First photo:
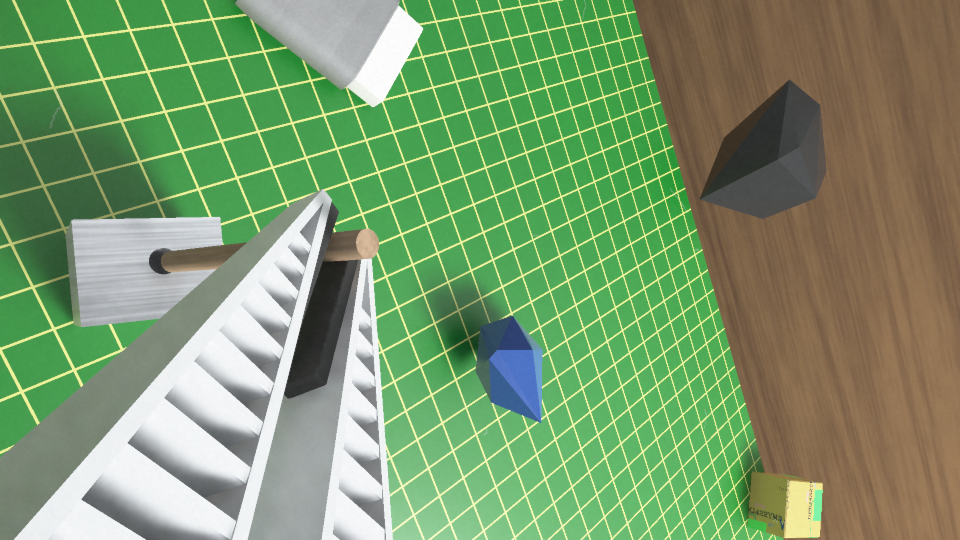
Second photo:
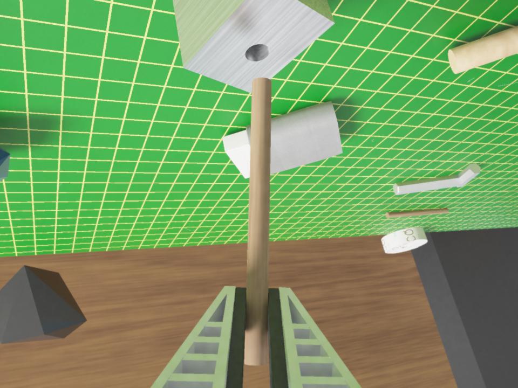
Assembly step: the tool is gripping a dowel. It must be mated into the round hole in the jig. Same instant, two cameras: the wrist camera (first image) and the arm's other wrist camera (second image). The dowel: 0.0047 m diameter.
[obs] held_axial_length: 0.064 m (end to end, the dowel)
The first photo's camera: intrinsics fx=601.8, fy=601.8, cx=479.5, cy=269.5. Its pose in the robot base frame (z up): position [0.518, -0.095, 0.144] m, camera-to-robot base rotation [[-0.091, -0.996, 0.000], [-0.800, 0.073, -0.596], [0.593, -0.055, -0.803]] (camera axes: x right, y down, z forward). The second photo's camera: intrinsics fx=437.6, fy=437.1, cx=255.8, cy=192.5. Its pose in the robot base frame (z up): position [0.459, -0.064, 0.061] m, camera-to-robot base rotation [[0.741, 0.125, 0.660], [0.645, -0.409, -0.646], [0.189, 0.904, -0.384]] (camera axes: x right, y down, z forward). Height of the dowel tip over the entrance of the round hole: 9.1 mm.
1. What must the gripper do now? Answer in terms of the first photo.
Tilt the dowel's back end 16 degrees to the left, pivoting on its tip. Shift the dowel 0.7 mm toward the top of the picture. Then slide it straight in.
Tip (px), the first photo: [171, 261]
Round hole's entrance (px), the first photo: [163, 261]
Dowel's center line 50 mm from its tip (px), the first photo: [313, 248]
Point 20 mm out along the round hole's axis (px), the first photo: [180, 254]
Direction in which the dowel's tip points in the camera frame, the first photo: [-0.79, 0.04, 0.61]
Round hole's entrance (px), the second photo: [257, 53]
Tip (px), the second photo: [261, 82]
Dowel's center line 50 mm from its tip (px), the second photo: [257, 296]
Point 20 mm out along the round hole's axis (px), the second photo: [273, 120]
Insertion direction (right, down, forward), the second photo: [-0.19, -0.90, 0.38]
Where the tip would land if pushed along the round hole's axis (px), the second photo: [254, 52]
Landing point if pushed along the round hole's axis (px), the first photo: [164, 264]
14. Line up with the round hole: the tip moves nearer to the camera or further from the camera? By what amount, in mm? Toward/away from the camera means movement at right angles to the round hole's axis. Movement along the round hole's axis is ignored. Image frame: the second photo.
Further, 0.4 mm
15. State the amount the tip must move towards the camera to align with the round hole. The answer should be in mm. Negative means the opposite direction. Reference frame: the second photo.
-0.4
